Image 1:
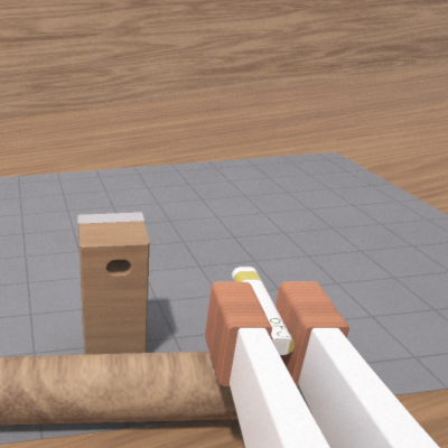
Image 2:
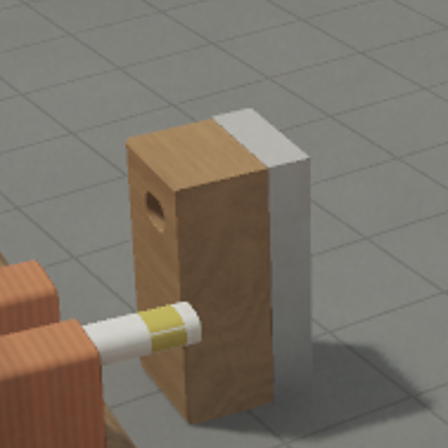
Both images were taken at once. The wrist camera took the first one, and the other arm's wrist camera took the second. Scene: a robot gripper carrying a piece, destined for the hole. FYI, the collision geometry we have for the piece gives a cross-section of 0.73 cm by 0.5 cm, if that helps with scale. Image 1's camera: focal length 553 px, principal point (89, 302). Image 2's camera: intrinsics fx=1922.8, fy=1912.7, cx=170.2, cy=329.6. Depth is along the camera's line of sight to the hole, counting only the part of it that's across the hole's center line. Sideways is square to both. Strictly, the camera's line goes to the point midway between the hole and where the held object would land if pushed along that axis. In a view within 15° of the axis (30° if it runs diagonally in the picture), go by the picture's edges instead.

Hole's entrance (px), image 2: (155, 211)
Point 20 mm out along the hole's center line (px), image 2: (40, 239)
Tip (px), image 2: (192, 321)
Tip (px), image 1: (244, 274)
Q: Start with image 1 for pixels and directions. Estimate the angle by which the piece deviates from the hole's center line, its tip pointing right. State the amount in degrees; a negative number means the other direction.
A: 2
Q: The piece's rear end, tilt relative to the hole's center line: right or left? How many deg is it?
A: 2 degrees left
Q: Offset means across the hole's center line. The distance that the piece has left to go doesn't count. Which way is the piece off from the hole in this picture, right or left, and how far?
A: Right, 34.8 mm
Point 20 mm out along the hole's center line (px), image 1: (124, 301)
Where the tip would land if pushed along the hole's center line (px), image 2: (251, 305)
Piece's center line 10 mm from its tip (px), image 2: (128, 337)
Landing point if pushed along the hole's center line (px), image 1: (235, 259)
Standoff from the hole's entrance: 9.7 mm
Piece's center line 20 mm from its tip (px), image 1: (261, 310)
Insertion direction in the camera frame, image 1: [-0.03, -0.53, 0.85]
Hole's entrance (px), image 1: (118, 267)
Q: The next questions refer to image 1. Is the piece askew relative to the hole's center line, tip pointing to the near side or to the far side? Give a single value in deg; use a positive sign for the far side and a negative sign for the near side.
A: 1
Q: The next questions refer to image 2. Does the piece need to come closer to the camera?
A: No.
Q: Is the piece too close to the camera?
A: Yes.
